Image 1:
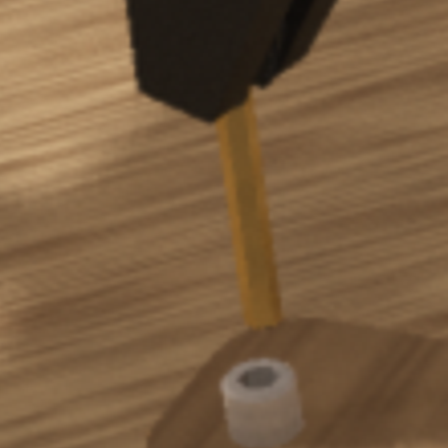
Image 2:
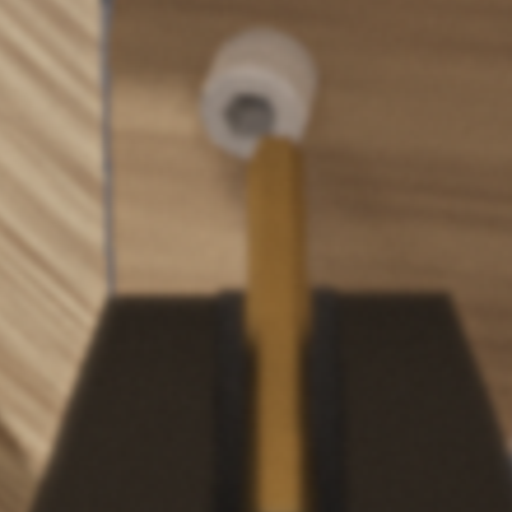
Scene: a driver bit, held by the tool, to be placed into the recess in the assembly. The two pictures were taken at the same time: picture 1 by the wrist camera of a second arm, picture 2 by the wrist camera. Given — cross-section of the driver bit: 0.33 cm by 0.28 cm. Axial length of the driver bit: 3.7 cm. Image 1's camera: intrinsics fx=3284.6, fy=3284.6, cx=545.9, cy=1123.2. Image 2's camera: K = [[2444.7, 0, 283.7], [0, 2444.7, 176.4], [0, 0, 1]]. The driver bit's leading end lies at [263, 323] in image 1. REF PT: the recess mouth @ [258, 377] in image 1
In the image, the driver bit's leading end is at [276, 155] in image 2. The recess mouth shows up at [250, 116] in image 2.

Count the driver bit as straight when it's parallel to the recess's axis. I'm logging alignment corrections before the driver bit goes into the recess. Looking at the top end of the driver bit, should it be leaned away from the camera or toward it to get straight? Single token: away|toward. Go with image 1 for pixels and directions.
toward
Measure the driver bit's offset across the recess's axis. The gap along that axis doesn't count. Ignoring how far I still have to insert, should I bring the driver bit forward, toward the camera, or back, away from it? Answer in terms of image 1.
I should bring it forward.
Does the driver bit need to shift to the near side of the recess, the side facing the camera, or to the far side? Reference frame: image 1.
near
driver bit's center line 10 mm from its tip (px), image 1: [247, 206]
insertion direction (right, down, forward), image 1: [0.07, 0.69, 0.72]
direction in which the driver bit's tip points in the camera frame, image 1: [0.08, 0.82, 0.57]
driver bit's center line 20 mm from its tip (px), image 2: [278, 335]
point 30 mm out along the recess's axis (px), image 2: [141, 428]
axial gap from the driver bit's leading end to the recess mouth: 0.40 cm
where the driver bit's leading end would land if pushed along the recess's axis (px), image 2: [287, 120]
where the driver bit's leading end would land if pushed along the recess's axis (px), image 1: [270, 363]
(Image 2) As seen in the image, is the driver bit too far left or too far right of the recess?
Too far right
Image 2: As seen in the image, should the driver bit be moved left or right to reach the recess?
Left
